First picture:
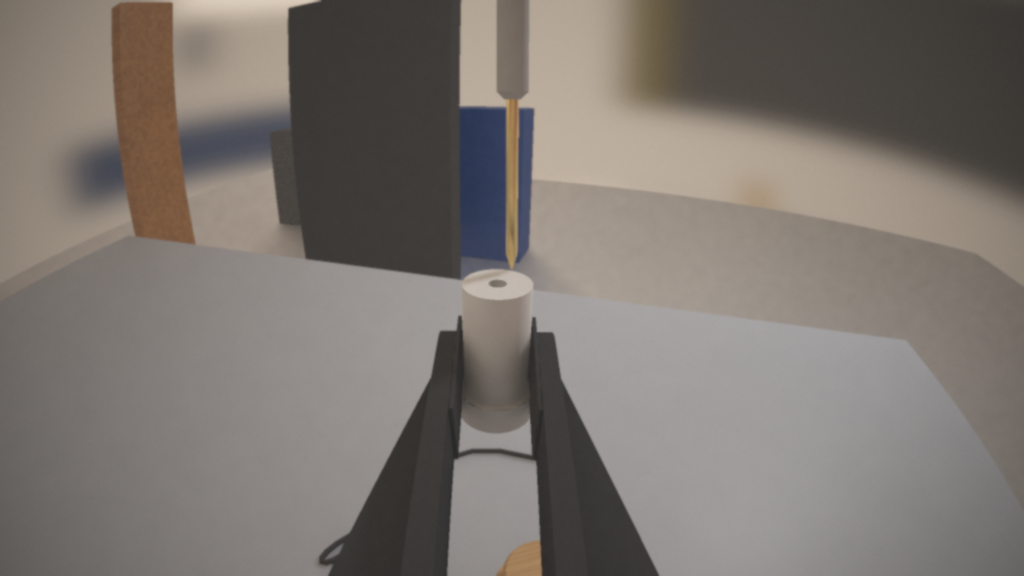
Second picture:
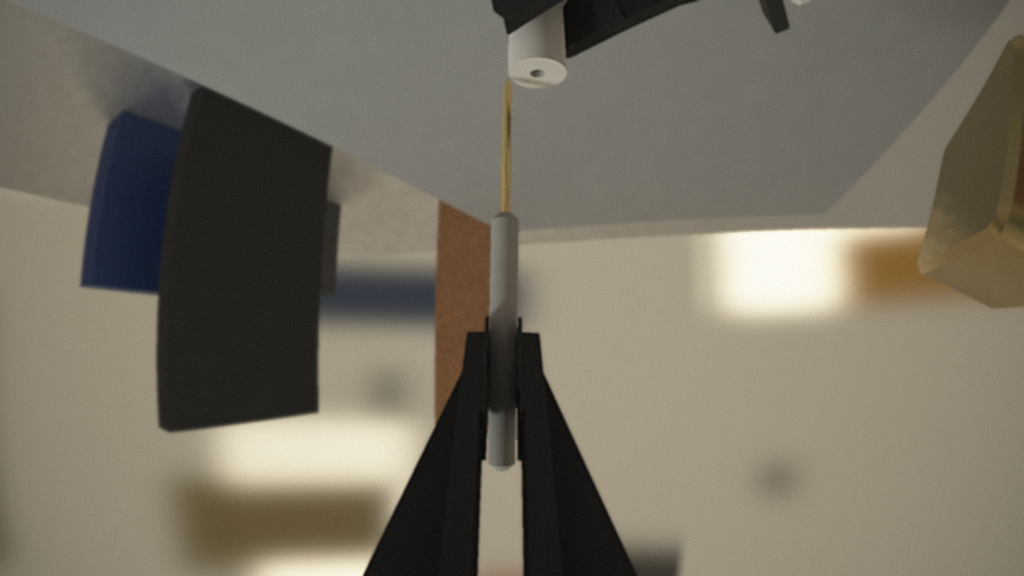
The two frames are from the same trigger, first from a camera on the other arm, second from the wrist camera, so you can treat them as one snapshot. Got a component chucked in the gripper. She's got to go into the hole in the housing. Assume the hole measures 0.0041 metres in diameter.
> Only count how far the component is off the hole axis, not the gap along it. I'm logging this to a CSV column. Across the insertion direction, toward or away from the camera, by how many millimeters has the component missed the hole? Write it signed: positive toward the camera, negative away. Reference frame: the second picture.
-2.0

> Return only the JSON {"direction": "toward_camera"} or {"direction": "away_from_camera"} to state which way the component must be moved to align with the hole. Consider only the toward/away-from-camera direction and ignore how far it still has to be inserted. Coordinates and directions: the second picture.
{"direction": "toward_camera"}

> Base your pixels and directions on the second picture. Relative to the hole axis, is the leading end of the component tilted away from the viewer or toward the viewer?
toward

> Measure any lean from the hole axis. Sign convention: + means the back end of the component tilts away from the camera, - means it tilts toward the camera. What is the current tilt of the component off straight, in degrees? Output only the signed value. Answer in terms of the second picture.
+2
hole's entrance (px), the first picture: (497, 283)
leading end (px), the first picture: (511, 269)
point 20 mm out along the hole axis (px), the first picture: (499, 192)
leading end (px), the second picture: (507, 78)
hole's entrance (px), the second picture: (537, 73)
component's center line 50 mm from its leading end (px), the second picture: (504, 261)
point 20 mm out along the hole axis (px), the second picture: (538, 140)
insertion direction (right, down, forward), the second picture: [0.00, -0.99, 0.11]
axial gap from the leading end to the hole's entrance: 0.2 mm
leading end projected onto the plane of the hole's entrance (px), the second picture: (507, 77)
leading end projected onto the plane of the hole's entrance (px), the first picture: (511, 269)

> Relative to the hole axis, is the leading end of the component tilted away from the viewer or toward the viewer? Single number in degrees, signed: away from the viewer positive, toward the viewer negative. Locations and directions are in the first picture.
-2

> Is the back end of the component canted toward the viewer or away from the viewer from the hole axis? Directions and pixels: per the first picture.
away

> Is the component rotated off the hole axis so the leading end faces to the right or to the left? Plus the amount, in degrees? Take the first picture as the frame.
right, 1°

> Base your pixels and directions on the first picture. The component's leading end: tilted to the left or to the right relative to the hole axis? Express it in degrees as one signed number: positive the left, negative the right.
-1

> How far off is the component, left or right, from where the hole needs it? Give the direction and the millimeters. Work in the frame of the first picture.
3.0 mm right

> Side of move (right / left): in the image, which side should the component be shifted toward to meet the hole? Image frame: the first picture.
Left
